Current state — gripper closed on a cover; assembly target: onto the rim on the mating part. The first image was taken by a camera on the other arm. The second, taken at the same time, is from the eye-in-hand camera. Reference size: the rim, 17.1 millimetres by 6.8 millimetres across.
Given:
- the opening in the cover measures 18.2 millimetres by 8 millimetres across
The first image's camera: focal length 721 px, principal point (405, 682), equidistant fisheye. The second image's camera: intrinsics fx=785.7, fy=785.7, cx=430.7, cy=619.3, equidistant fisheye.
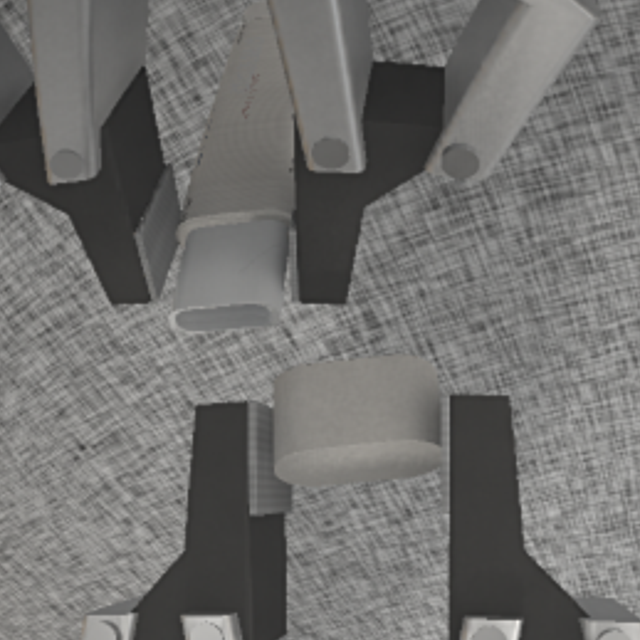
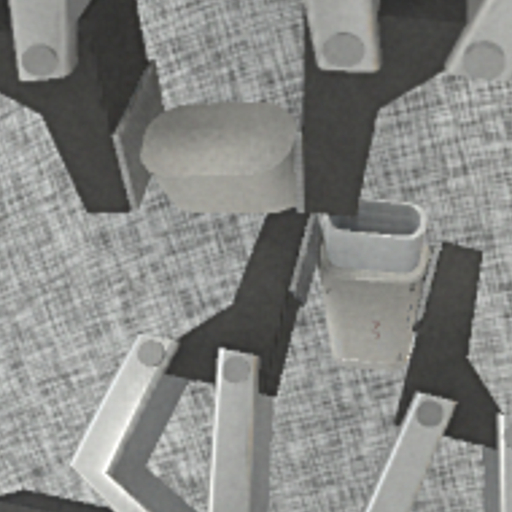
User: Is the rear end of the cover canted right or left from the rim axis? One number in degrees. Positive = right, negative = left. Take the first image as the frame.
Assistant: 6

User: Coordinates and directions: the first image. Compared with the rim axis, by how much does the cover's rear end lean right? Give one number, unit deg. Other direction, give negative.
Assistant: 6

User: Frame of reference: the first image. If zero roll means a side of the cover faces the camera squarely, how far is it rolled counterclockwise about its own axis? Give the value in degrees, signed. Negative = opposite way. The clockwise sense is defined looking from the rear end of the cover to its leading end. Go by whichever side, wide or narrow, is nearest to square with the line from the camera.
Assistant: 4

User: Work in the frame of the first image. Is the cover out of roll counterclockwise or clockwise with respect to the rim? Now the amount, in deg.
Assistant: clockwise, 1°

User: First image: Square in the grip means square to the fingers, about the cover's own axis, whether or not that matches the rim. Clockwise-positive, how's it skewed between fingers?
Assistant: +3°

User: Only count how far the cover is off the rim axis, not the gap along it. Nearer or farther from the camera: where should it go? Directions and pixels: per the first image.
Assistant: farther

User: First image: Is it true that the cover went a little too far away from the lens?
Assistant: No
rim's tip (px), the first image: (223, 318)
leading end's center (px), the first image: (354, 380)
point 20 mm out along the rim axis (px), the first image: (204, 435)
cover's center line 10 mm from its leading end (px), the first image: (358, 445)
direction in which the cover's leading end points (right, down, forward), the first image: [-0.08, -0.99, 0.12]
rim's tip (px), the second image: (374, 217)
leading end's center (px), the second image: (238, 179)
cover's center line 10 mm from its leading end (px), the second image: (221, 147)
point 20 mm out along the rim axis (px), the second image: (377, 160)
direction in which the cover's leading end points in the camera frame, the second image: [0.03, -0.07, 1.00]
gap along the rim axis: 13 mm
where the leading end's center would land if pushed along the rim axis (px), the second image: (250, 213)
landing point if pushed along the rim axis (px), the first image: (360, 306)
